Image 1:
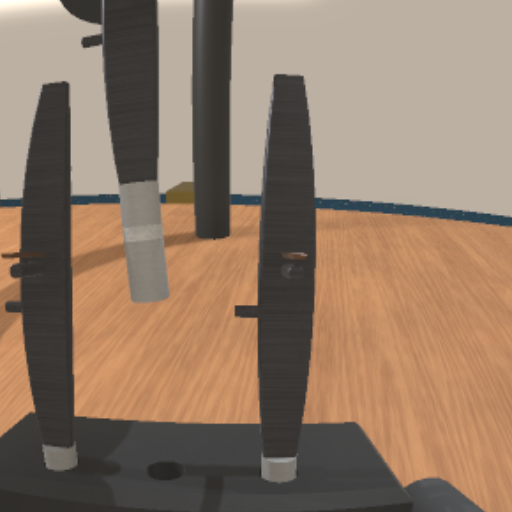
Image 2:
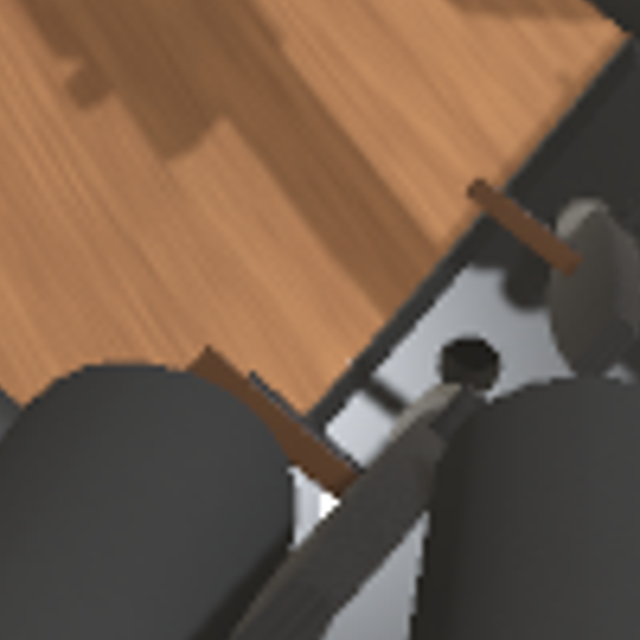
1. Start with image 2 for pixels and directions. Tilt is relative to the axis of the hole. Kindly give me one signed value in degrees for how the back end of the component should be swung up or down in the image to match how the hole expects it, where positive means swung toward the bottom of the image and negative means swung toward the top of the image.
+8°
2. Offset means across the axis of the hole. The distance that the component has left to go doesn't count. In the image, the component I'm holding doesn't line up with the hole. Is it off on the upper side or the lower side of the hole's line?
upper
